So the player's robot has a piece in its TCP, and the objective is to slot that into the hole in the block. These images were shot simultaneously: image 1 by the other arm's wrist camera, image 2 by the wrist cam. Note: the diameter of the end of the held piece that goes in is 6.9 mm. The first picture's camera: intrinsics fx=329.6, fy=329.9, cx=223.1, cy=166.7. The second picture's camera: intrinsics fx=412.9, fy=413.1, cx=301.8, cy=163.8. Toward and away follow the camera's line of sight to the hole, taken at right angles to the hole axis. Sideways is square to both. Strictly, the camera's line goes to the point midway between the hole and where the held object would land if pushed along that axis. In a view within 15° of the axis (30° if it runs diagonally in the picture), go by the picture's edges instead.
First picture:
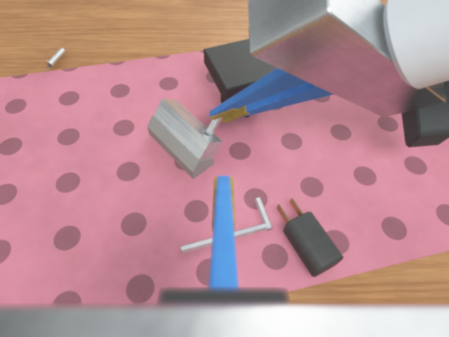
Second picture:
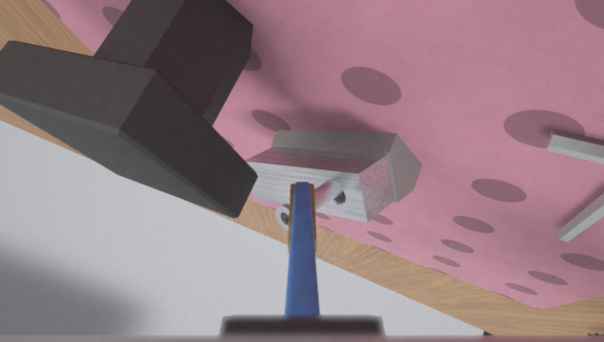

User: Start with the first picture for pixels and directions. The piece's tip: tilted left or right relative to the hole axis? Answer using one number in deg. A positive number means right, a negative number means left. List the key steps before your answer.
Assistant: Tip at (209, 133)
10 mm back along its center line: (214, 123)
If it were straight, that would be at (214, 123)
The difference has a component of 0.1 px right
At about 1.18 px/mm, that's 0.1 / 1.18 = 0.1 mm
Its back end leans asin(0.1 / 10) = 1° that way, so its tip points left
Answer: -1
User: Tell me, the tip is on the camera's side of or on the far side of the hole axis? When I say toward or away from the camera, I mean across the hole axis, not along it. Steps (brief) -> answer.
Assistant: The first picture: tip at (209, 133), hole at (206, 133)
The second picture: tip at (334, 186), hole at (337, 195)
Let g be the gap along the axis, d the offset away from the first picture's camera, and s the offset to the right in the first picture
s ≈ 1.8 mm
In the first picture it looks 1.3 mm out along the axis: 0.93 g + 0.36 d = 1.3
In the second picture it looks -3.0 mm across the axis (down is positive): -1.0 d + 0.02 s = -3.0
Solving: g = 0.2 mm, d = 3.0 mm
Answer: far side
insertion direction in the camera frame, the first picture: [-0.48, 0.77, 0.42]
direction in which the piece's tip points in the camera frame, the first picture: [-0.49, 0.77, 0.41]
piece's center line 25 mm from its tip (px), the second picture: (288, 217)
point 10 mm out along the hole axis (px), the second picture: (319, 206)
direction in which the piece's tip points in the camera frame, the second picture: [0.67, -0.37, 0.64]
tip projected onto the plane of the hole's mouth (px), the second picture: (335, 186)
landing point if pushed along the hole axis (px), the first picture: (209, 133)
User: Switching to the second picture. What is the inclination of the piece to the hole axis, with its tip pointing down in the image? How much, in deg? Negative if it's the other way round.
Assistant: 0
